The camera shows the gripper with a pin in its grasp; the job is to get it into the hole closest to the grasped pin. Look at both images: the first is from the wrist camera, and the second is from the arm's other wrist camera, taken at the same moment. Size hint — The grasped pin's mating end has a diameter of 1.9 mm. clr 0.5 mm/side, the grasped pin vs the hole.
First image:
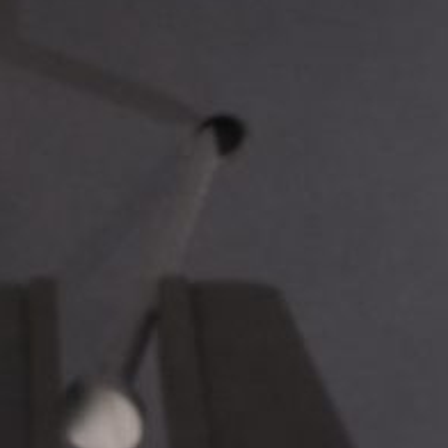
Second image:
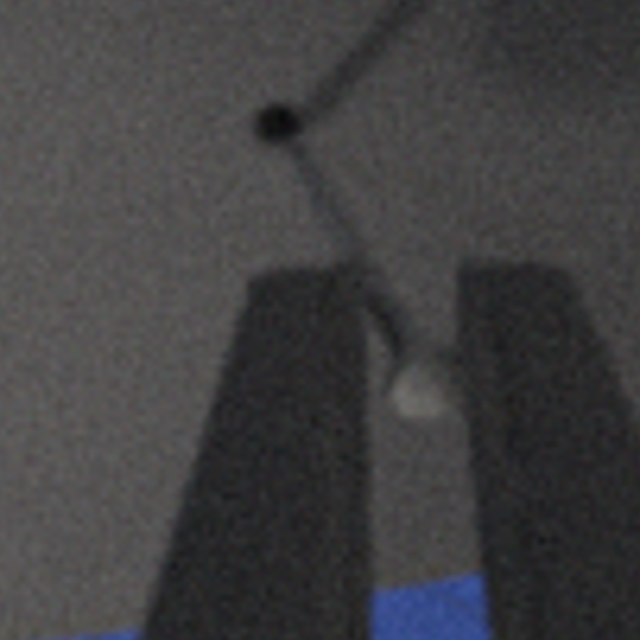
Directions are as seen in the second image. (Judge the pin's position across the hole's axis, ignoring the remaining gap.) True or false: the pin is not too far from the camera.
False
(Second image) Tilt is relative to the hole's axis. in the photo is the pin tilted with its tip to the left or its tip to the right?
left
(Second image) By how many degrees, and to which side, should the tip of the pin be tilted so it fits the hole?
16° to the right
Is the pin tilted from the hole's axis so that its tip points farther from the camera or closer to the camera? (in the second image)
Farther
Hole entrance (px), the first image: [222, 139]
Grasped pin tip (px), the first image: [211, 127]
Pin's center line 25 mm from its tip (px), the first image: [114, 382]
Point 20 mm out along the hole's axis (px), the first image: [260, 330]
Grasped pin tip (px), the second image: [289, 141]
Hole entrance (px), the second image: [278, 127]
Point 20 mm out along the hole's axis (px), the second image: [269, 309]
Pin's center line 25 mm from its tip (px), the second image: [412, 353]
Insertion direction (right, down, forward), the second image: [-0.01, -0.43, 0.90]
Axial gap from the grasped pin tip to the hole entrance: 0 mm
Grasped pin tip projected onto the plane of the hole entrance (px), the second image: [289, 140]
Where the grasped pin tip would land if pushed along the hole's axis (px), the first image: [211, 126]
